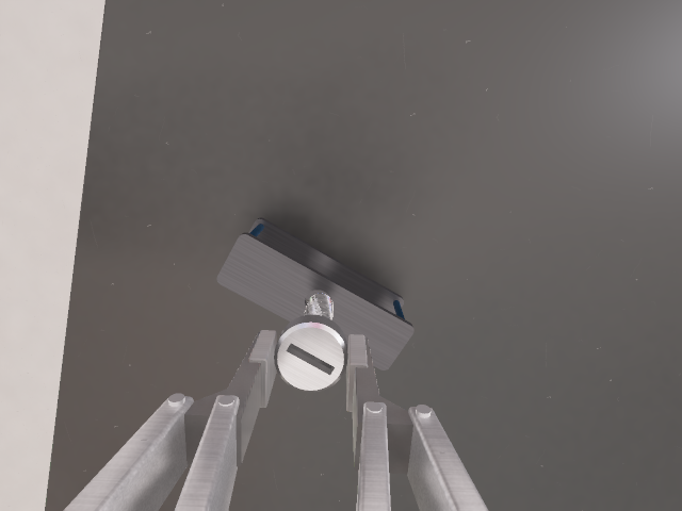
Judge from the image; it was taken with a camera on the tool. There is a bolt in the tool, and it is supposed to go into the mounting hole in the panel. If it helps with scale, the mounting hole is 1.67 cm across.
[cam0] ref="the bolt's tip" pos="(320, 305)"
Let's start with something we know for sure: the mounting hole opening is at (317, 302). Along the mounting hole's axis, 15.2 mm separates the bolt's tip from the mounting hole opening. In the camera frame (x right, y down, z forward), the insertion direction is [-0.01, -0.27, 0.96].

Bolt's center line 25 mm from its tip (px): (318, 317)
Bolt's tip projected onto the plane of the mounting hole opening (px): (321, 295)

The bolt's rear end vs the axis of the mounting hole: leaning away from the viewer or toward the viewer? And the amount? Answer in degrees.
7° toward

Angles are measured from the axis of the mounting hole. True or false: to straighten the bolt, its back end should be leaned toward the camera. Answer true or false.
false
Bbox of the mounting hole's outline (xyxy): [305, 289, 330, 313]
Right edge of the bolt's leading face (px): (332, 307)

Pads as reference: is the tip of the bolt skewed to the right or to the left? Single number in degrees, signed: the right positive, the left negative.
0

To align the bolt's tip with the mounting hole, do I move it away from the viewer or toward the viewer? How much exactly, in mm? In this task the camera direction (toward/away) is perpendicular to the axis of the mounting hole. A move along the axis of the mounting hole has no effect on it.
5 mm away

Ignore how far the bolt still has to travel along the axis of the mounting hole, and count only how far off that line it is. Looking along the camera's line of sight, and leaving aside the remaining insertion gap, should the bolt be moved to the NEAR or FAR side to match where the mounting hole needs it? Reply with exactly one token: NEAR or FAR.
FAR

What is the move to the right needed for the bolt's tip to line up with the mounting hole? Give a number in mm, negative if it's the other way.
-2

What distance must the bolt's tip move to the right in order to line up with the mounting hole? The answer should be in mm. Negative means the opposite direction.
-2
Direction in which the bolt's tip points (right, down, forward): [-0.01, -0.15, 0.99]
